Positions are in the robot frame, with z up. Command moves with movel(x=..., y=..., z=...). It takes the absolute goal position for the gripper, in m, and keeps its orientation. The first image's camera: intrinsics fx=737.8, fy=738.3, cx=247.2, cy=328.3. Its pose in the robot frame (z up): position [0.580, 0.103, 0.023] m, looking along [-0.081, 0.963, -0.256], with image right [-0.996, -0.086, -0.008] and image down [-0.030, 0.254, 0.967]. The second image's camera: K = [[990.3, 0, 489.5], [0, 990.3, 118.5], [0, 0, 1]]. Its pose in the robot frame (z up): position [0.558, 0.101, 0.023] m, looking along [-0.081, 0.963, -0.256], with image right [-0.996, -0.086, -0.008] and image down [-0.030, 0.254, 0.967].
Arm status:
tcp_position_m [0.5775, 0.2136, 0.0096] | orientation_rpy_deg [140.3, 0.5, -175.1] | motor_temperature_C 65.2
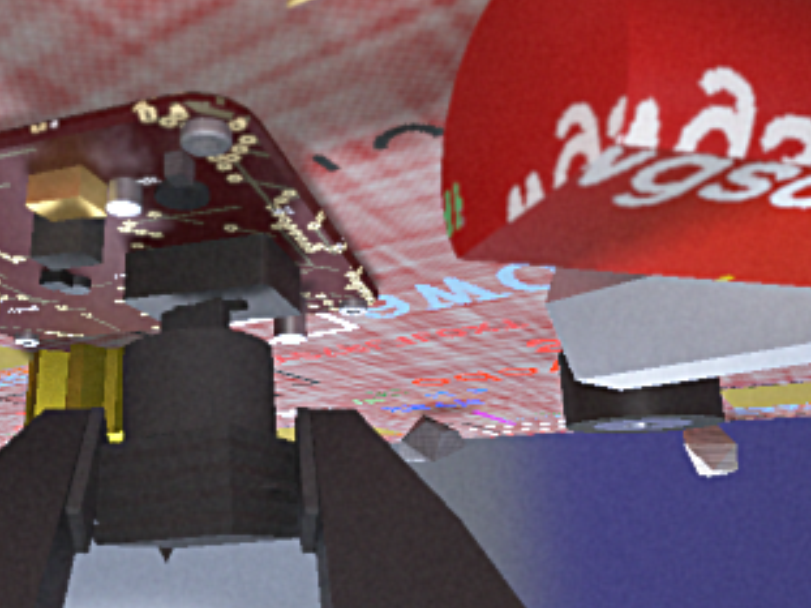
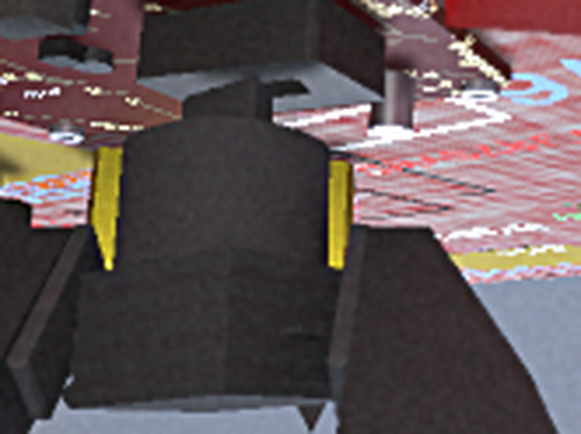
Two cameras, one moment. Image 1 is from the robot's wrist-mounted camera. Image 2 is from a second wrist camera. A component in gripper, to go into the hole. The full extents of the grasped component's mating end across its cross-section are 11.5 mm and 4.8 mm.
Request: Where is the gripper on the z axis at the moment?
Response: 0.0096

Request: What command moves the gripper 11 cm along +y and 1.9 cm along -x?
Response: movel(x=0.5585, y=0.3236, z=0.0096)
